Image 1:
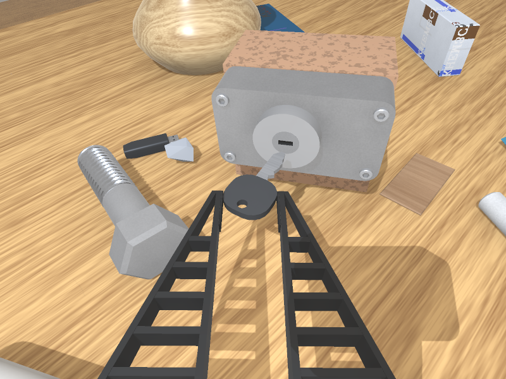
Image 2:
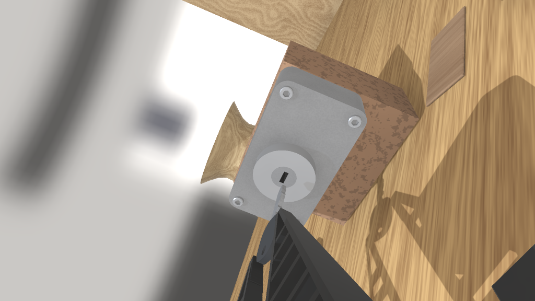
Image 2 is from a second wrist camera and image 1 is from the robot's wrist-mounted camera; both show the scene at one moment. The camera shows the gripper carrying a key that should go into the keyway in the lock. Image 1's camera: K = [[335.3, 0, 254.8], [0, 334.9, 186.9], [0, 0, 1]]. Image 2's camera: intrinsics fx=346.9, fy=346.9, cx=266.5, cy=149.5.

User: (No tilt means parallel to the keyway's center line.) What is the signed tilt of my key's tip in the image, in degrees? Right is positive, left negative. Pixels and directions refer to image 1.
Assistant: 16°
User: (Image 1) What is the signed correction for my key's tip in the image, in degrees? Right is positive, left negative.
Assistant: -16°
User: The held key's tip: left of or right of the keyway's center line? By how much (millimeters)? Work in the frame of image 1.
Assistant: 0 mm
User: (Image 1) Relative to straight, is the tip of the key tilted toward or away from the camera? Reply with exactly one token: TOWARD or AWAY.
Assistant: TOWARD
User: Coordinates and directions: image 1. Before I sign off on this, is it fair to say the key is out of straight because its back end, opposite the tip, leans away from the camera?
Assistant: Yes
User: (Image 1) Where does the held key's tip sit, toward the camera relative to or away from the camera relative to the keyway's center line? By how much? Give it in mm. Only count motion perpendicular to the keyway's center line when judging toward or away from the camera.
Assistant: 0 mm
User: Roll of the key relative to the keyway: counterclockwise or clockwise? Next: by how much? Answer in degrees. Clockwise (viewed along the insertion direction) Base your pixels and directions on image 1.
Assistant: Clockwise, 4 deg
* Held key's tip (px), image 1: (282, 154)
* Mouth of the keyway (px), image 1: (285, 142)
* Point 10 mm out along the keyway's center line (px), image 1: (281, 157)
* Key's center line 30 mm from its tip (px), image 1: (246, 200)
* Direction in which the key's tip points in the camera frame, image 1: [0.50, -0.64, 0.58]
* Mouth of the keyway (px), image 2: (283, 177)
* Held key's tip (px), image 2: (283, 186)
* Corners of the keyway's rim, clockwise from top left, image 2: (284, 171), (288, 173), (283, 183), (279, 181)
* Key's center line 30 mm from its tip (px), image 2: (268, 244)
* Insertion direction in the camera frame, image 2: [0.14, -0.51, 0.85]
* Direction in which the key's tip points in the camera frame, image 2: [0.23, -0.70, 0.68]
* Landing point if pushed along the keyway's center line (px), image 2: (285, 177)
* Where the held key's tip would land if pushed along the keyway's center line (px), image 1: (285, 143)
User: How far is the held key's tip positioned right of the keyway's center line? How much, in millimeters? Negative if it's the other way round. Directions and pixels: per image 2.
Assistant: 1
